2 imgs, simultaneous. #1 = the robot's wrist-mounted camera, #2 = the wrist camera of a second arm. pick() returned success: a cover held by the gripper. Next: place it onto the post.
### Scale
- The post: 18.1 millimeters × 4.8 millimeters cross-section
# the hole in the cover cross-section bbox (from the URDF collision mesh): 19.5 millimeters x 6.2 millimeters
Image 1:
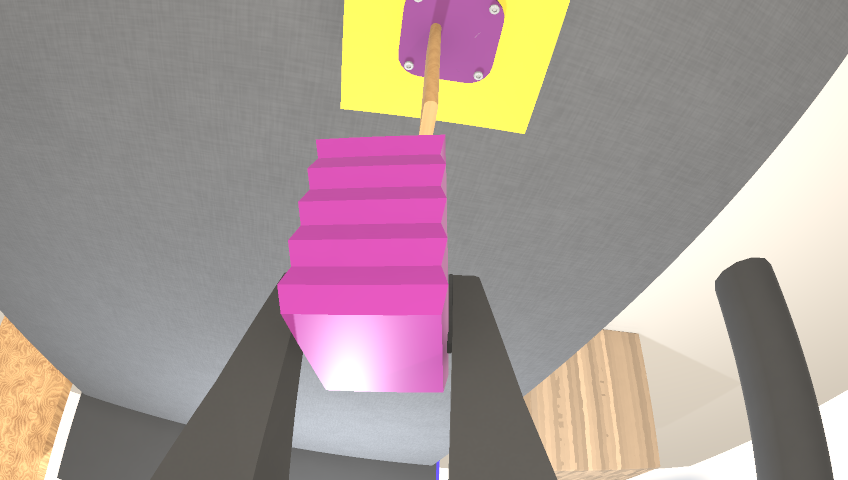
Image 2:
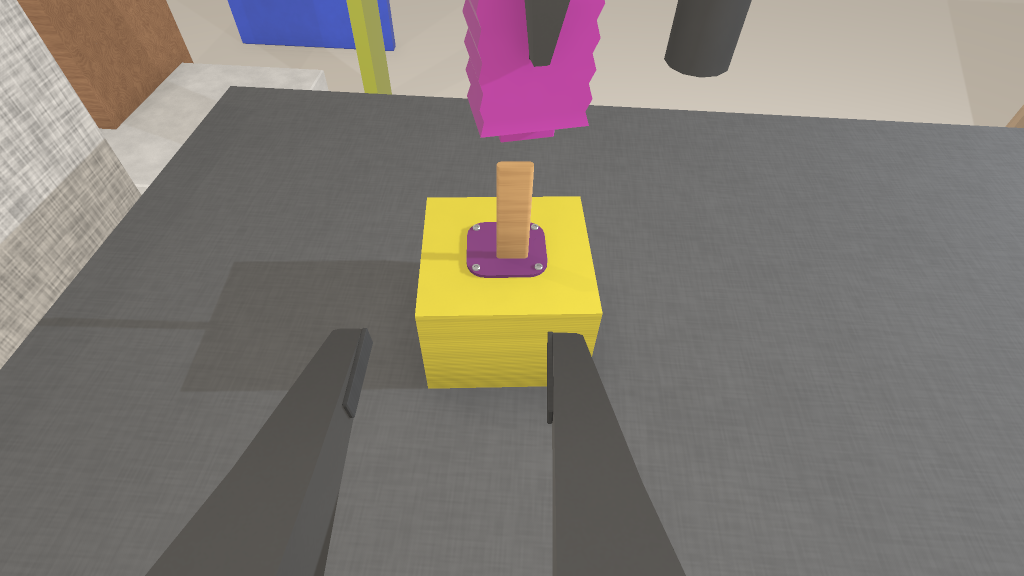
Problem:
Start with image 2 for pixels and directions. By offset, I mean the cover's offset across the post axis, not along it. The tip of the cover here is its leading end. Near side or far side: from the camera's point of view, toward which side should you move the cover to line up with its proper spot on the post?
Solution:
Far side
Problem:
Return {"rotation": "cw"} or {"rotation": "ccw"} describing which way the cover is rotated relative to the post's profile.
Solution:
{"rotation": "ccw"}
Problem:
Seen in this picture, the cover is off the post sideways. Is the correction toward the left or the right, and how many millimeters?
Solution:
Toward the left, 3.7 mm
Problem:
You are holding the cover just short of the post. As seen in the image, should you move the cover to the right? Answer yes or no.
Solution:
No
